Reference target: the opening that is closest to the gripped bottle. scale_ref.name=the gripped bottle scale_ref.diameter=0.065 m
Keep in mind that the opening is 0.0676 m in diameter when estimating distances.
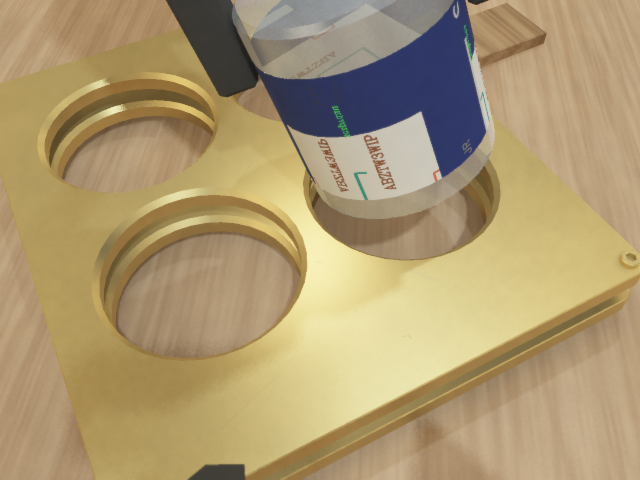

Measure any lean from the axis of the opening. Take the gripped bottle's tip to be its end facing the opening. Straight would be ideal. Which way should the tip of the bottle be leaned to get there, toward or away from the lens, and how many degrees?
Away from the lens, 2°
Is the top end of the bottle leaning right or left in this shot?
Left.
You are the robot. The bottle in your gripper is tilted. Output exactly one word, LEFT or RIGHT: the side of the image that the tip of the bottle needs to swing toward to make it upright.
LEFT
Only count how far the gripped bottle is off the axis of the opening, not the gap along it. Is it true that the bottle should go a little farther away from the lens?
No
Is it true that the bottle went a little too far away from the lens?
Yes
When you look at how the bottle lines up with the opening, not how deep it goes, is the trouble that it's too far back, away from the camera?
Yes
